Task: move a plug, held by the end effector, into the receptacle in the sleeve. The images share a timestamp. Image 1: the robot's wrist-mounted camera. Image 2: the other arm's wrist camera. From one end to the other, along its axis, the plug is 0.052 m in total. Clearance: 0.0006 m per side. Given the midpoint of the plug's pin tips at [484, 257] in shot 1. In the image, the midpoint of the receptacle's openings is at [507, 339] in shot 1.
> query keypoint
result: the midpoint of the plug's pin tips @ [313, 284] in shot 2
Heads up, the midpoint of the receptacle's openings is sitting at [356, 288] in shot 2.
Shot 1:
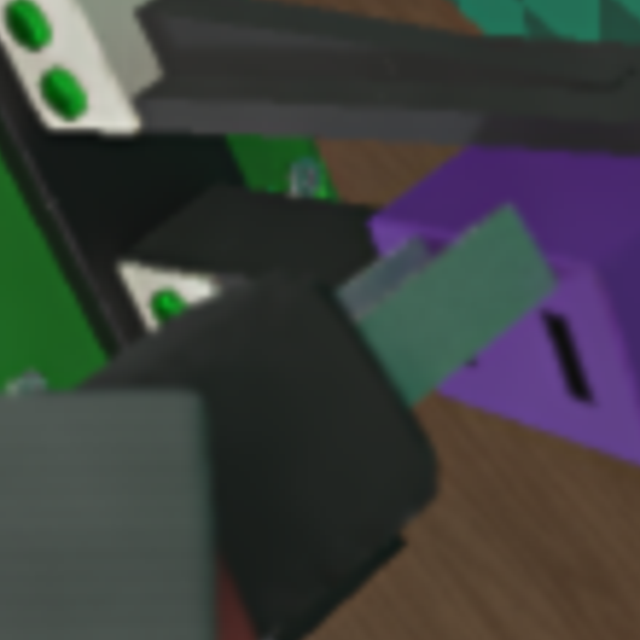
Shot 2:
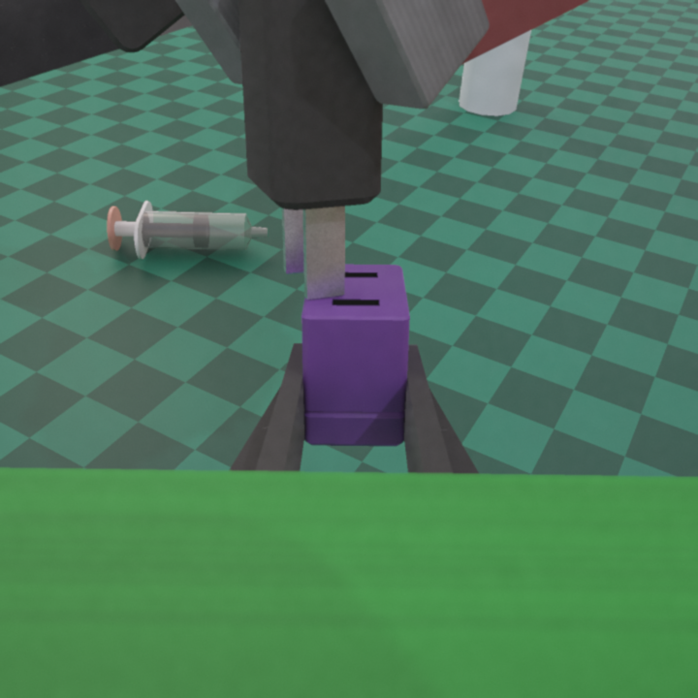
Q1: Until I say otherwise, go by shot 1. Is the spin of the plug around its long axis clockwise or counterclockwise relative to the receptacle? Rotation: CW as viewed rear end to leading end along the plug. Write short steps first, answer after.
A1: Across its leading end, its midline runs from [459, 219] to [508, 296]
Matched to the receptacle, that would run from [469, 218] to [498, 296]
So it's rolled about 20° counterclockwise
Answer: Counterclockwise
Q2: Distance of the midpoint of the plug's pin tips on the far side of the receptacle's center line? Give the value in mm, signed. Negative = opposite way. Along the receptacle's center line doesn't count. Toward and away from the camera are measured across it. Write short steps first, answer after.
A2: Shot 1: leading end at [484, 257], receptacle at [507, 339]
Shot 2: leading end at [313, 284], receptacle at [356, 288]
Let g be the gap along the axis, d the offset away from shot 1's camera, and s the offset downward in shot 1
s ≈ -5.4 mm
In shot 1 it looks -2.3 mm out along the axis: 0.88 g + 0.48 d + 0.01 s = -2.3
In shot 2 it looks 0.6 mm out along the axis: 0.93 g - 0.3 d + 0.2 s = 0.6
Solving: g = 0.2 mm, d = -5.0 mm
Answer: -5.0
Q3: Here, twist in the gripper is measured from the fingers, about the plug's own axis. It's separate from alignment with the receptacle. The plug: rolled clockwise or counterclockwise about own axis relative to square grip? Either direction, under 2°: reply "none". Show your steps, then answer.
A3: Across its leading end, its midline runs from [459, 219] to [508, 296]
Square in the fingers, that would run from [452, 225] to [515, 290]
So it's rolled about 24° clockwise
Answer: Clockwise
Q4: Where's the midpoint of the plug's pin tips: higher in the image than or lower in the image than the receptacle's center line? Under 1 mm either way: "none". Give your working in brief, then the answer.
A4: Leading end at [484, 257], receptacle at [507, 339]
Gap along the axis ≈ 0.1 mm
Pushed straight in, it lands at [485, 256]
Its miss has a component of 78.1 px up in the image
Scale that way ≈ 14.38 px/mm
Offset = 78.1 / 14.38 = 5.4 mm
Answer: Higher
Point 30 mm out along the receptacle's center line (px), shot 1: [188, 594]
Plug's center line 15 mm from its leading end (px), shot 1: [327, 380]
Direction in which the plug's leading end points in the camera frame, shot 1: [0.80, -0.57, 0.19]
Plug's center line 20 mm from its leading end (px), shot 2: [311, 164]
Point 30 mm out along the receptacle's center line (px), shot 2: [358, 99]
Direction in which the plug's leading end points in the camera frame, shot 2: [-0.01, 0.90, 0.44]
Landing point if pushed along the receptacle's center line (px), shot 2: [313, 285]
